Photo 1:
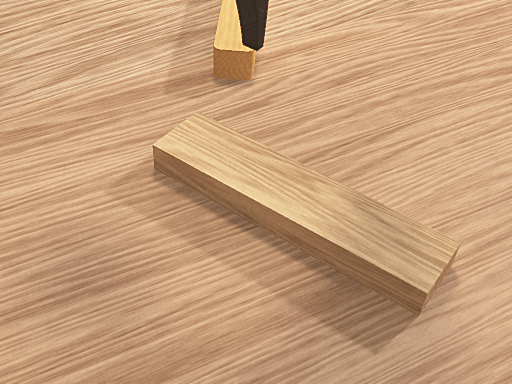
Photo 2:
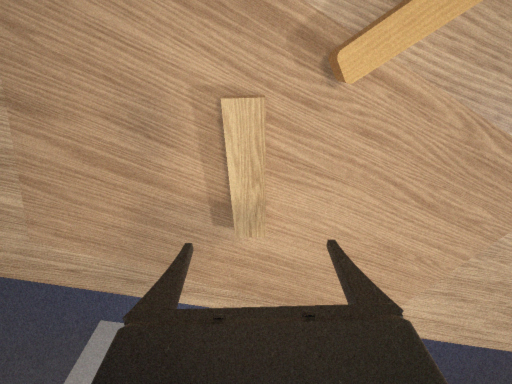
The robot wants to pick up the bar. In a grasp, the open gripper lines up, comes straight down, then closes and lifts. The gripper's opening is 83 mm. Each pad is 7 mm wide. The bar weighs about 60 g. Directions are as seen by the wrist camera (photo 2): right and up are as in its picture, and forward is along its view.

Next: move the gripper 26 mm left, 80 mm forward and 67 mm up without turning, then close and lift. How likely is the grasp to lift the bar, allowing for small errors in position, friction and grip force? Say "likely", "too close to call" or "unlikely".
likely
